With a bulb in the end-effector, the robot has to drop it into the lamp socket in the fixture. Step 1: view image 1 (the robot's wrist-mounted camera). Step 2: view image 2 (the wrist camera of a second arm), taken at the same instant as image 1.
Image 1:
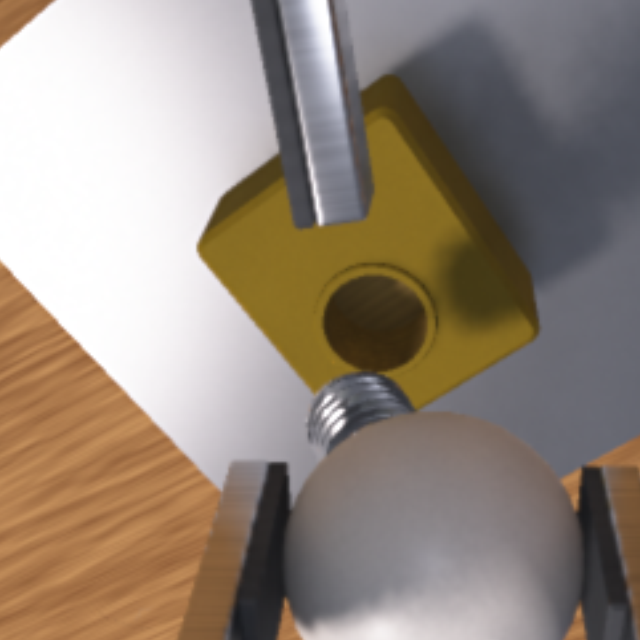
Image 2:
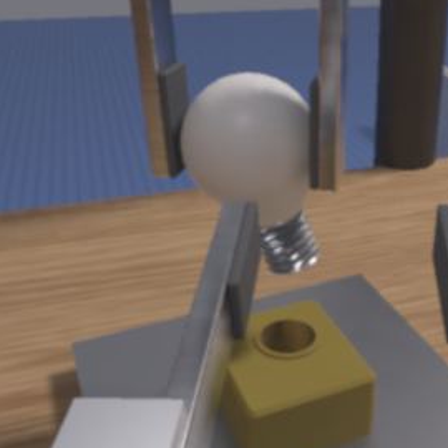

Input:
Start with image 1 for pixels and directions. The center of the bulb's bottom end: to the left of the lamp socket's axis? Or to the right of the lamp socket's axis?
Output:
Left
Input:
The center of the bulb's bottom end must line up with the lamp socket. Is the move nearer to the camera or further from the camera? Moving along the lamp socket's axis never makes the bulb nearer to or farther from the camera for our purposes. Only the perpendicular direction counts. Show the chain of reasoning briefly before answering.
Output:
Image 1: leading end at (356, 417), lamp socket at (375, 324)
Image 2: leading end at (294, 262), lamp socket at (287, 335)
Let g be the gap along the axis, d the offset away from image 1's camera, and s the offset to the right in image 1
s ≈ -1.1 mm
In image 1 it looks 14.3 mm out along the axis: 0.42 g + 0.91 d + 0.01 s = 14.3
In image 2 it looks 22.4 mm out along the axis: 0.8 g + 0.56 d + 0.22 s = 22.4
Solving: g = 25.5 mm, d = 3.9 mm
=> Nearer
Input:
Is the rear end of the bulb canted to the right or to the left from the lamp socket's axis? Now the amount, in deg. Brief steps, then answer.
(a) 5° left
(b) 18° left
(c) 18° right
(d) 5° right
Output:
Leading end at (356, 417)
50 mm back along its center line: (460, 614)
If it were straight, that would be at (329, 623)
The difference has a component of 128.9 px to the right
At about 8.37 px/mm, that's 128.9 / 8.37 = 15.4 mm
Its rear end leans asin(15.4 / 50) = 18° that way, so its leading end points to the left
=> c
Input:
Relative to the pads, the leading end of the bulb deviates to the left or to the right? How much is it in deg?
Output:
18° left
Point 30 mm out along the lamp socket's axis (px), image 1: (365, 409)
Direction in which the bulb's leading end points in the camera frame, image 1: [-0.29, -0.56, 0.77]
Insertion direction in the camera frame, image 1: [0.02, -0.58, 0.81]
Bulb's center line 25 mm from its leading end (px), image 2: (267, 189)
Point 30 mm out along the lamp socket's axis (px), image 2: (286, 254)
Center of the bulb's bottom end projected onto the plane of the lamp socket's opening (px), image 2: (295, 329)
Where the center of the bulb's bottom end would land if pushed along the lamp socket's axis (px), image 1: (366, 345)
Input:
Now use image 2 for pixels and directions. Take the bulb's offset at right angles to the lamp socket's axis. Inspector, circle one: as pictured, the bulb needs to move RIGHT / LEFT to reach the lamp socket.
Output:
Left
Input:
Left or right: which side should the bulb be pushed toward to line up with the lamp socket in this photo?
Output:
left
